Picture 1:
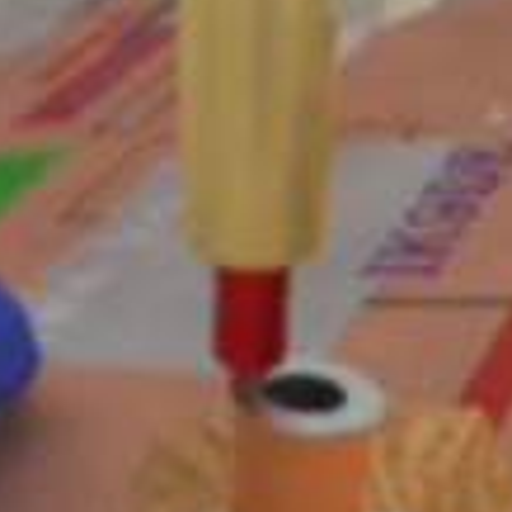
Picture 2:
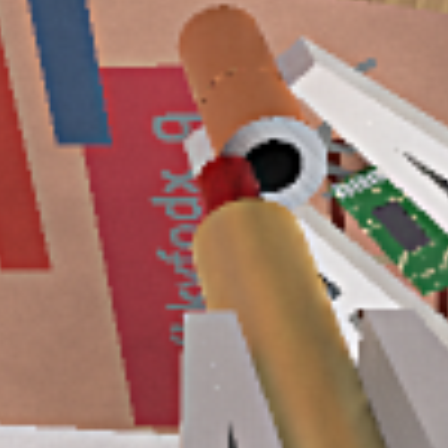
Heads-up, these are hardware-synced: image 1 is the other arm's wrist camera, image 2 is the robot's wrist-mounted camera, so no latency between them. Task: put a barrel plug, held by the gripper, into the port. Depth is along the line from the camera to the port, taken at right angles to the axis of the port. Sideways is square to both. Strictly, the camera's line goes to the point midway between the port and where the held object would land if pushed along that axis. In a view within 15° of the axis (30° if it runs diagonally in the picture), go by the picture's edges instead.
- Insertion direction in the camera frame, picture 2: [0.00, -0.42, 0.91]
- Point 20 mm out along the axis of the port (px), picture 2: [322, 284]
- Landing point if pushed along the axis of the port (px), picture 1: [248, 371]
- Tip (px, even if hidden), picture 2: [223, 171]
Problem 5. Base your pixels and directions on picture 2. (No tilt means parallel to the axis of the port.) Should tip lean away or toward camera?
away
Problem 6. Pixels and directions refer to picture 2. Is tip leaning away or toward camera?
toward
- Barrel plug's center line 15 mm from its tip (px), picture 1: [253, 180]
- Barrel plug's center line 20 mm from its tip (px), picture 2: [269, 310]
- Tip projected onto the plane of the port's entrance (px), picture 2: [222, 168]
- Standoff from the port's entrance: 1 mm
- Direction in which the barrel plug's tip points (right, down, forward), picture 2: [-0.02, -0.51, 0.86]
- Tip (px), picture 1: [249, 362]
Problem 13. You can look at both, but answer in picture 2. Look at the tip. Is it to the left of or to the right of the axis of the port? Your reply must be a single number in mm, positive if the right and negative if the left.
-5
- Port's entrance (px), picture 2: [271, 166]
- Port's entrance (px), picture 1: [305, 393]
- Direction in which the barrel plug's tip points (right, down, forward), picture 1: [0.07, 0.87, 0.48]
